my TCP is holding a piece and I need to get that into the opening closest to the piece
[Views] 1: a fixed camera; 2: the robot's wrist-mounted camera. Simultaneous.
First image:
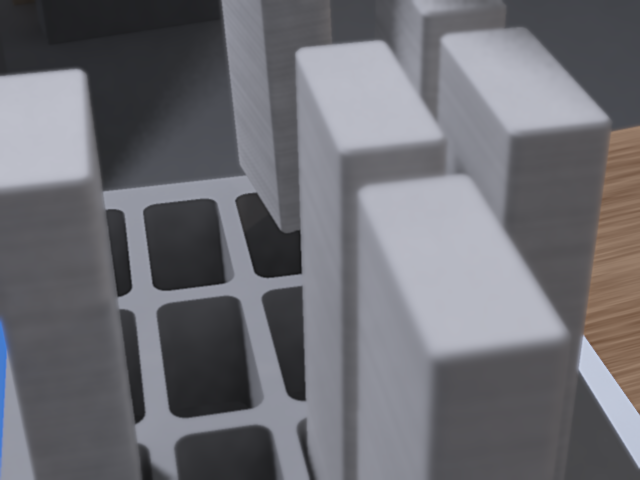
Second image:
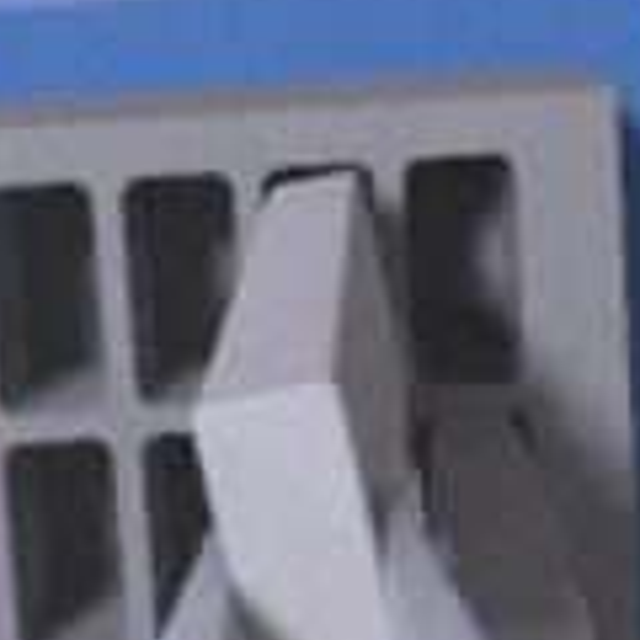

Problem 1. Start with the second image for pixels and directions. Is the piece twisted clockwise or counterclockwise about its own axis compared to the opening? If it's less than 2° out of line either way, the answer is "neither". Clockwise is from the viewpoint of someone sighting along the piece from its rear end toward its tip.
counterclockwise

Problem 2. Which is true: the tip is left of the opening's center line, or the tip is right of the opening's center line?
right

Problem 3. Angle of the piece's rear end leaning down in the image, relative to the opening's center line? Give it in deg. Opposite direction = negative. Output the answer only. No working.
1

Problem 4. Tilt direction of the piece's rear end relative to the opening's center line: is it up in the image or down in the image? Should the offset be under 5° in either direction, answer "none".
none

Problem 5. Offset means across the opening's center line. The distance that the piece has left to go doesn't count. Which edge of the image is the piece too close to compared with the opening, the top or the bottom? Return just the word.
top

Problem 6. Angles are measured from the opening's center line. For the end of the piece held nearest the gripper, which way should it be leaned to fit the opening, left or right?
right

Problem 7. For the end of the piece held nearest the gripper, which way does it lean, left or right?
left
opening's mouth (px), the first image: [282, 230]
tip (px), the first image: [288, 190]
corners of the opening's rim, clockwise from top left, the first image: [233, 194], [305, 186], [336, 269], [256, 280]
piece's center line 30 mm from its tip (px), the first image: [276, 45]
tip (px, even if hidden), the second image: [337, 283]
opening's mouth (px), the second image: [324, 280]
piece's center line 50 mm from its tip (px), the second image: [321, 413]
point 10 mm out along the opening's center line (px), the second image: [324, 298]
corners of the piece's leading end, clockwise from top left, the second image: [272, 190], [355, 172], [401, 374], [319, 391]
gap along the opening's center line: 8 mm
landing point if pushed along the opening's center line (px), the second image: [336, 269]
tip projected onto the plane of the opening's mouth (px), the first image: [289, 225]

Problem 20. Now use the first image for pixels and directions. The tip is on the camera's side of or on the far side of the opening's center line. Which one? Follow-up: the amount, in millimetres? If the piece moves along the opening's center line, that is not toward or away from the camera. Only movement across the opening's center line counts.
far side, 2 mm

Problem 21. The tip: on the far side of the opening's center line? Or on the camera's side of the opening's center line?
far side
